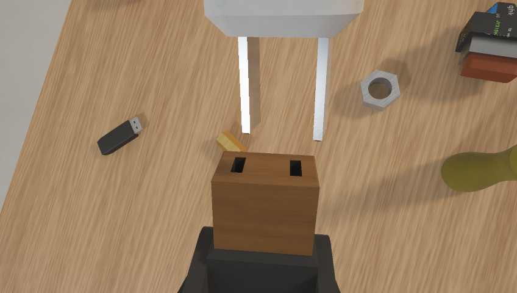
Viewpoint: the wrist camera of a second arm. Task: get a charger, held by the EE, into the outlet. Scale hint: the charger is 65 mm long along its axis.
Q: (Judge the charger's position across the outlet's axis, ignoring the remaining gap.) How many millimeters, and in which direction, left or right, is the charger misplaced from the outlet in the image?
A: 3.3 mm, right

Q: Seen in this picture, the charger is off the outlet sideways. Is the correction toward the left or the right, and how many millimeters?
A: Toward the left, 3.3 mm

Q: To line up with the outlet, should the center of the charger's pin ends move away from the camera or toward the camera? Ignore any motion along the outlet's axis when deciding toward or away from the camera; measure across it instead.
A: Away

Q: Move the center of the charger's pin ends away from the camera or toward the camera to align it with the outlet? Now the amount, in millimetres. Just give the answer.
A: Away, 8.9 mm

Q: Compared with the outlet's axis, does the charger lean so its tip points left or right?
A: Right

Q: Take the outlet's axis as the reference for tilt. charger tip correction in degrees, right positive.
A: -2.4

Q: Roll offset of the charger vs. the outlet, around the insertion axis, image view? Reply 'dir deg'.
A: cw 13.3

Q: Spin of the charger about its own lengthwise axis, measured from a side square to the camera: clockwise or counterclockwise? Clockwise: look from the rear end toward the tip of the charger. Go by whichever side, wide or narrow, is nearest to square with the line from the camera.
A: Clockwise

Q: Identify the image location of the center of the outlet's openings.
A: [266, 166]

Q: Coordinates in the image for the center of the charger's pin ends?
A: [285, 132]

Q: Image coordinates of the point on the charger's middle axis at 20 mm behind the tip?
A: [286, 12]

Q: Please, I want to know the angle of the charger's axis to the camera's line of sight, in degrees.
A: 68.3°

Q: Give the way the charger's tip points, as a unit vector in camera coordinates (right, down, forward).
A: [0.02, 0.91, 0.41]

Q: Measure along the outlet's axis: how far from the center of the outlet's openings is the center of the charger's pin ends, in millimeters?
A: 11.9 mm

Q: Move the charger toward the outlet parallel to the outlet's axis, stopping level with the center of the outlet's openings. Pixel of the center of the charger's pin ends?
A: [281, 188]

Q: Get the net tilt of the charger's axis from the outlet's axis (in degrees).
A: 2.4°
